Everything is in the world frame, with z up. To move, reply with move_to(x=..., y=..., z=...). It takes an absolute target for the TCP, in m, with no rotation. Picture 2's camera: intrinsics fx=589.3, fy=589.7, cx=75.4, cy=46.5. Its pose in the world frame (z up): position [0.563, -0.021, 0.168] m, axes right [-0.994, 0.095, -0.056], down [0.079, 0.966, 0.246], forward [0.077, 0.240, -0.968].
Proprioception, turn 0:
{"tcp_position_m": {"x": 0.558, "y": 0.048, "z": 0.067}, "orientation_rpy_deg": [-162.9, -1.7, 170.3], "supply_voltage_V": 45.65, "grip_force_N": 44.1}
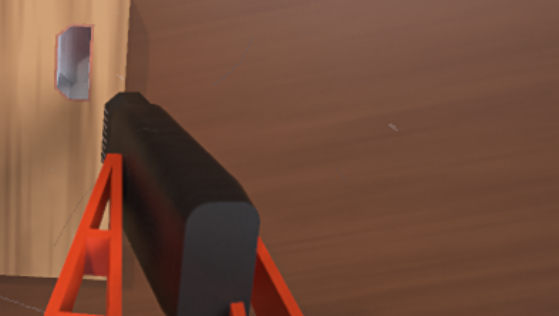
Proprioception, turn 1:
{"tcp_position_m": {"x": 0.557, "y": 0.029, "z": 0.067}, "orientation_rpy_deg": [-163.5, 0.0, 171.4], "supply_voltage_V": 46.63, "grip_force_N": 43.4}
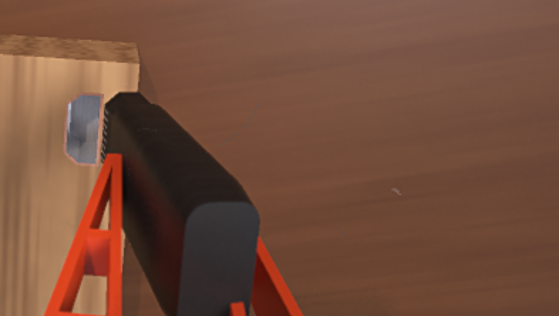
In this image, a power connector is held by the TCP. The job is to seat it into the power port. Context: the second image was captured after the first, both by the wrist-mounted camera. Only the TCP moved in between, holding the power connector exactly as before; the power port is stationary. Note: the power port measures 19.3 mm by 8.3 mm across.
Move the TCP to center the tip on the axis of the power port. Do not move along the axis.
move_to(x=0.567, y=0.036, z=0.067)

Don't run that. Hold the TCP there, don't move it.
move_to(x=0.557, y=0.029, z=0.067)

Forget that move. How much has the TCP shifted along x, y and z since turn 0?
{"x": -0.001, "y": -0.019, "z": 0.000}

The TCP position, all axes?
{"x": 0.557, "y": 0.029, "z": 0.067}
